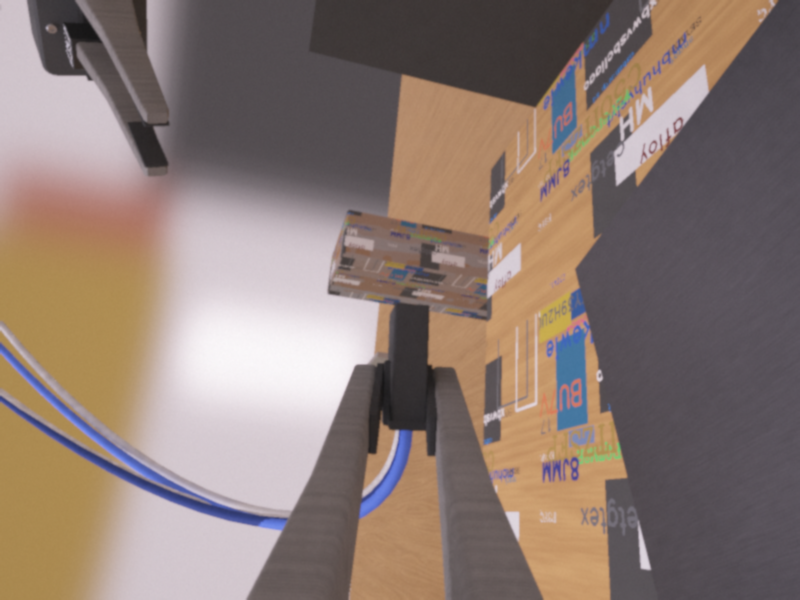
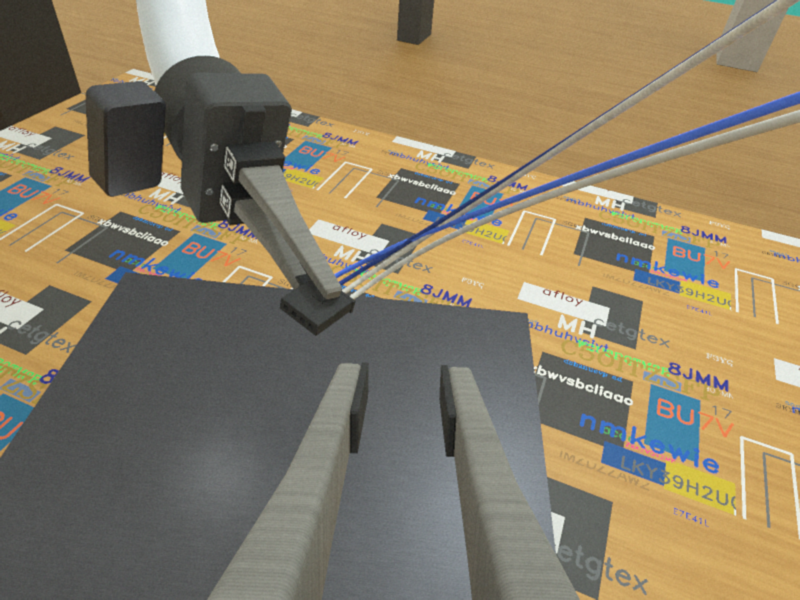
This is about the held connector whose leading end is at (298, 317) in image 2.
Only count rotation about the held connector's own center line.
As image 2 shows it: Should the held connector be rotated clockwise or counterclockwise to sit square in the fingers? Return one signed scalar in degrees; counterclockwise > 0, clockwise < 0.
-4
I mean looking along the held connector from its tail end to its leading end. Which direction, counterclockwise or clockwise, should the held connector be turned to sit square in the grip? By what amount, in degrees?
4 deg counterclockwise
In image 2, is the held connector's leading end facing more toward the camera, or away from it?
toward
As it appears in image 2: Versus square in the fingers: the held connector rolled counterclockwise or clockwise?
counterclockwise
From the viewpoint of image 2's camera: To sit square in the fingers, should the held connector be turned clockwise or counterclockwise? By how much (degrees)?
4 deg clockwise
